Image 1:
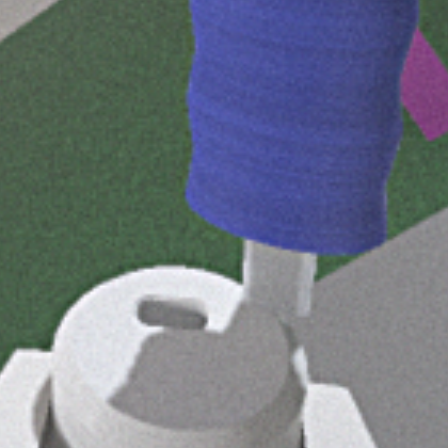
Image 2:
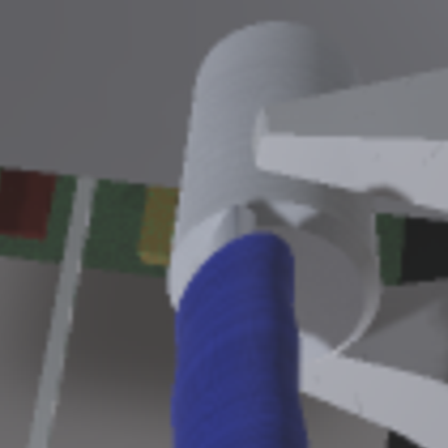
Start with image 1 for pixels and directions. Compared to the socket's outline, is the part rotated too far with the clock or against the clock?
with
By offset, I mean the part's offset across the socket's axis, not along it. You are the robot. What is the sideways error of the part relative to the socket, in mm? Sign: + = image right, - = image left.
+11.6 mm
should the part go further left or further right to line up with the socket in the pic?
further left
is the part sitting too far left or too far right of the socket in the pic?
too far right
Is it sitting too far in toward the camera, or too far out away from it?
Too far out away from it
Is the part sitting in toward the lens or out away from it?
out
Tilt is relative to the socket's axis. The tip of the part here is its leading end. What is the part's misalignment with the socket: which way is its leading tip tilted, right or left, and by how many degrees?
Right, 1.9 degrees
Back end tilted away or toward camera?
toward
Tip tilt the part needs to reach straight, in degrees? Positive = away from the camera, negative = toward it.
-3.4°
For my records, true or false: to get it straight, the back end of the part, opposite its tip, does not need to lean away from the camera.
False
